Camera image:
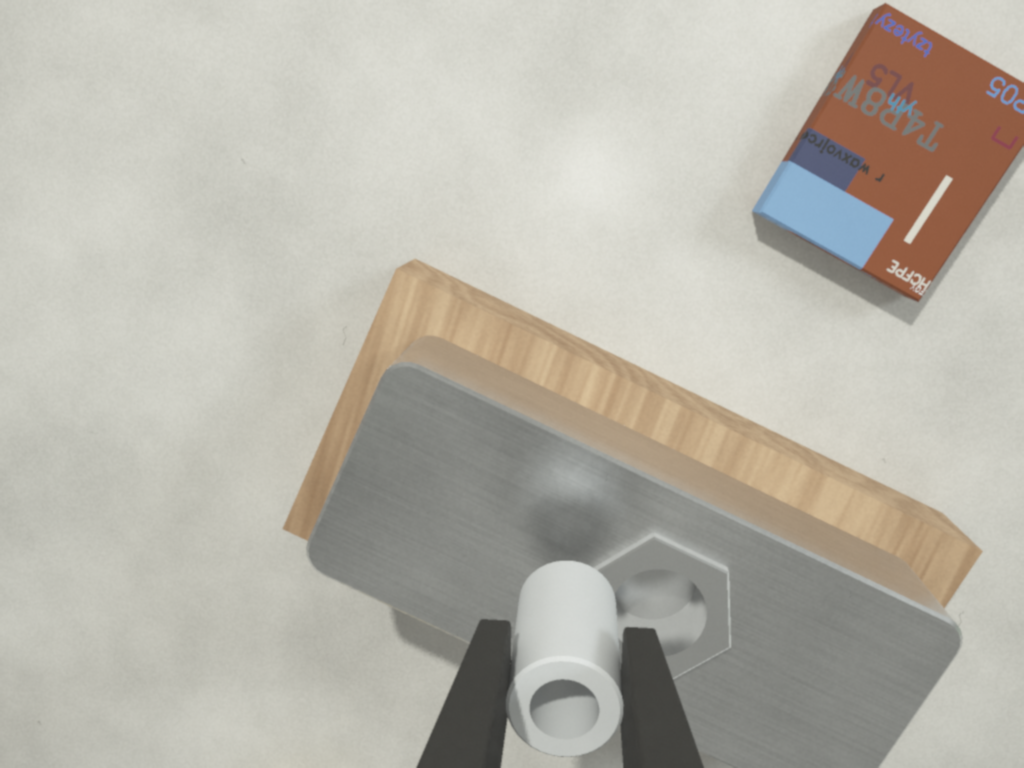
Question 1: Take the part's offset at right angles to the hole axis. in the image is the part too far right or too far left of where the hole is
too far left
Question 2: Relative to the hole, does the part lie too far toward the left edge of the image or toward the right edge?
It lies too far toward the left edge.
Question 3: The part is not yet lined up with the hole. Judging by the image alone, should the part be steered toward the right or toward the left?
Toward the right
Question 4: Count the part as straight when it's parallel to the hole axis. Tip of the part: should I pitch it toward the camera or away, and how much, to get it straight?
Away, 2.5°
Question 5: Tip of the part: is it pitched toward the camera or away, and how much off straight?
Toward, 2.5°
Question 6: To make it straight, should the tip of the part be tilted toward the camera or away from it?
The tip should be tilted 2.5° away from the camera.
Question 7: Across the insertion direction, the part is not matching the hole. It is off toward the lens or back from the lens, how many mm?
Toward the lens, 10.7 mm.
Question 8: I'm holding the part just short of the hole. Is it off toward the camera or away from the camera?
It's off toward the camera.
